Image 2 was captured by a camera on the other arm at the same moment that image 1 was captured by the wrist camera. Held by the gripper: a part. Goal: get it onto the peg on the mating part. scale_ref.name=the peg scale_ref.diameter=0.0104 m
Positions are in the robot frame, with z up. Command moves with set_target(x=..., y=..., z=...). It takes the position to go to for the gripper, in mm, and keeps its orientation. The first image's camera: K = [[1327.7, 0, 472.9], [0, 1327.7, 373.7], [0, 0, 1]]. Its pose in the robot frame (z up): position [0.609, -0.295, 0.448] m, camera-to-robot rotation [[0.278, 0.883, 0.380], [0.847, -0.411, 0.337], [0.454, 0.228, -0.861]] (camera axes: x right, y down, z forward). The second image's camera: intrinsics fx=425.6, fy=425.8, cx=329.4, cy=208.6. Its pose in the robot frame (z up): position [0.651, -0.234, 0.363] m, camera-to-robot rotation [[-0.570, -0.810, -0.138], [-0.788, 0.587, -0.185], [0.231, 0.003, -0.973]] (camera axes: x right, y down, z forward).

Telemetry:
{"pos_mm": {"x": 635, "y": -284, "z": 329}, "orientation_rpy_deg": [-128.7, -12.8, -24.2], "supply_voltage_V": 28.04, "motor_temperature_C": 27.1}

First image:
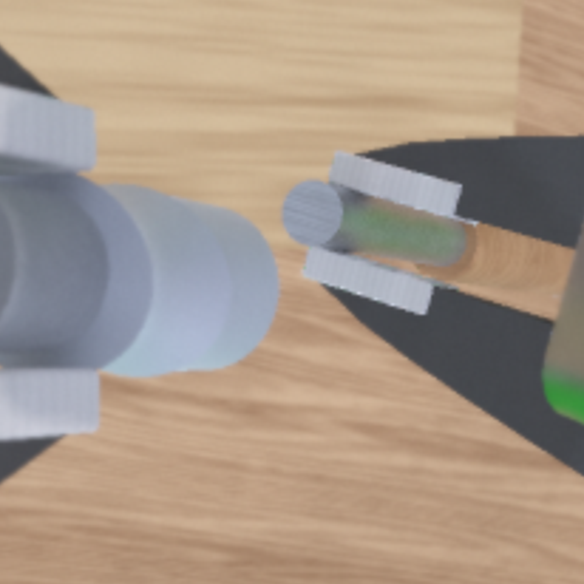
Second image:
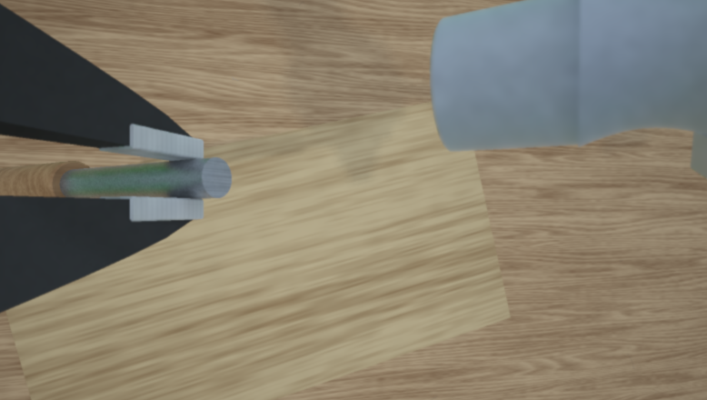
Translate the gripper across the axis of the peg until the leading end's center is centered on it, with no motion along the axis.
set_target(x=620, y=-290, z=315)
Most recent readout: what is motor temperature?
27.1 C
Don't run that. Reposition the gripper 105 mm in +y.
set_target(x=635, y=-179, z=329)
